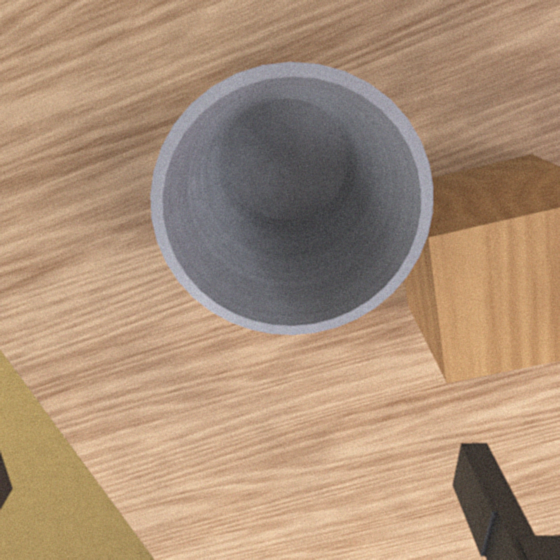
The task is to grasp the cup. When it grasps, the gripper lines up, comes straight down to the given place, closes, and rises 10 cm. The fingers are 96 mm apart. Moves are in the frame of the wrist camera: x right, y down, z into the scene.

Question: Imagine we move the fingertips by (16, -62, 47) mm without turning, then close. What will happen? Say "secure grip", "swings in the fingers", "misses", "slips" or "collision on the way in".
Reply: secure grip

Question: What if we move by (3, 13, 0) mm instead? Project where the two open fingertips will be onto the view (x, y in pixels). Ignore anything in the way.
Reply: (19, 529) and (468, 525)

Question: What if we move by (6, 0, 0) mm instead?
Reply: (36, 467) and (485, 464)

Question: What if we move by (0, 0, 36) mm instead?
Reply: (76, 419) and (411, 417)
